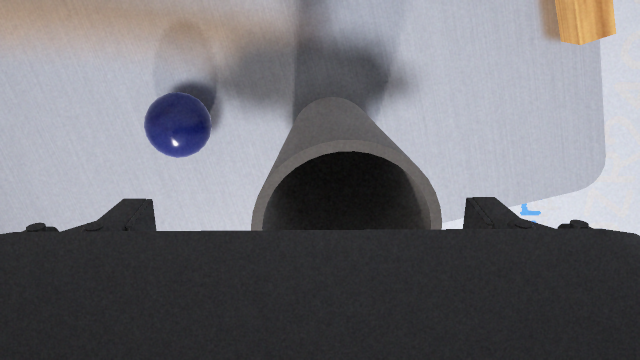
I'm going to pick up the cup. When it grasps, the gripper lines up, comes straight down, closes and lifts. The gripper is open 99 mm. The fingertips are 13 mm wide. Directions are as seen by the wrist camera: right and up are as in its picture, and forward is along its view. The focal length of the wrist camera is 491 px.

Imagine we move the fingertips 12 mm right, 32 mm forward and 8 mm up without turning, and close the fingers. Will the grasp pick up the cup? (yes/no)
yes

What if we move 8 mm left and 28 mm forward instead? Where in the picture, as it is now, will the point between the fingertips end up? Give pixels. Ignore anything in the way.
(289, 210)

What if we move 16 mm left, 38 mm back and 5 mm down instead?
(243, 247)
